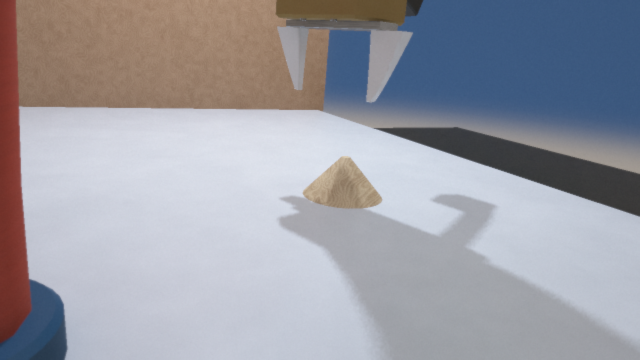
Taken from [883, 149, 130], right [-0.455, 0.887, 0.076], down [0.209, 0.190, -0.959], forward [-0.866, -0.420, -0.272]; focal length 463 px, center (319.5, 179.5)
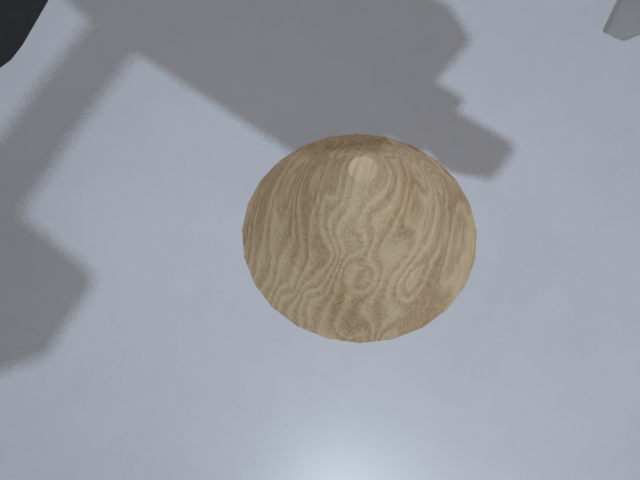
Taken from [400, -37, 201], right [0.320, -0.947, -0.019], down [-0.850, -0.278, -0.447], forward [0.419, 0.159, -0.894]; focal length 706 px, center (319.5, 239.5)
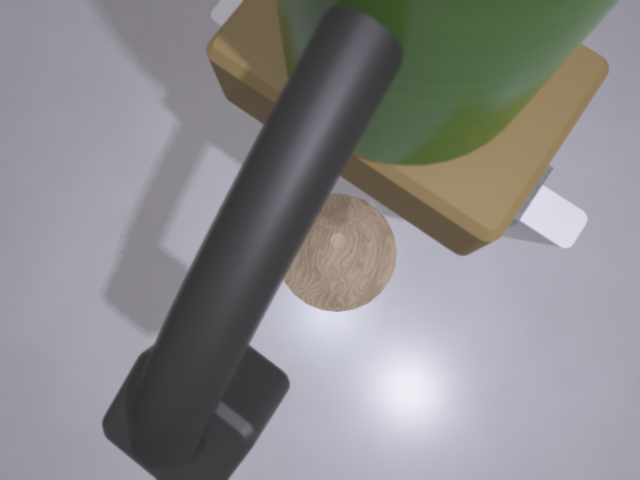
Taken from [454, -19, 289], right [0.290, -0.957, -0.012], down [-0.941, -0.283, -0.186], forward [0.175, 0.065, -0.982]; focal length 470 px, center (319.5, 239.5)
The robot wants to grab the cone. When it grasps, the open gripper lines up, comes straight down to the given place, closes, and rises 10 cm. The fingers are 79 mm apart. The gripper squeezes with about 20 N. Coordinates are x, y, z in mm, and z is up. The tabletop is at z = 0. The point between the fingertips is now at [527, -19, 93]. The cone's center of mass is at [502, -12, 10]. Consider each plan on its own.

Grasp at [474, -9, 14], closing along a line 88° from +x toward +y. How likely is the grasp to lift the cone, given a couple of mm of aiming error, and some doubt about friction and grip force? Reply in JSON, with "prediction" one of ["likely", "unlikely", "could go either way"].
{"prediction": "unlikely"}

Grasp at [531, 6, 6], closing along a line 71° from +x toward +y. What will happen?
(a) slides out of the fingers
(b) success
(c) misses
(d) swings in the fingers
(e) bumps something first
e

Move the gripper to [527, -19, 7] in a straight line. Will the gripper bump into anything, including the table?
No.

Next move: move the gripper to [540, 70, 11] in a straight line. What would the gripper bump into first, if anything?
Nothing
